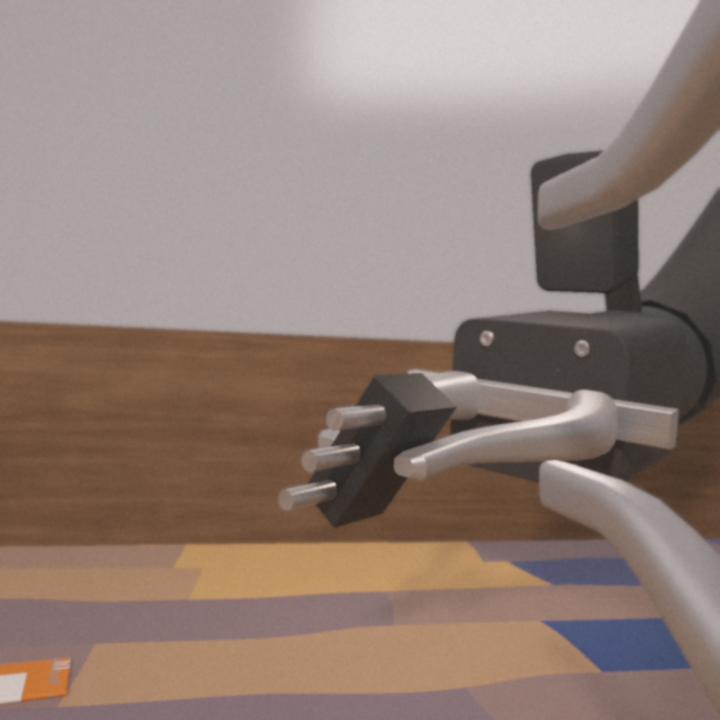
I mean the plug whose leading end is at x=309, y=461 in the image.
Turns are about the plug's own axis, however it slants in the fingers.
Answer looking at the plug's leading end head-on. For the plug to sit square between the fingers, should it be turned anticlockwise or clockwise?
anticlockwise
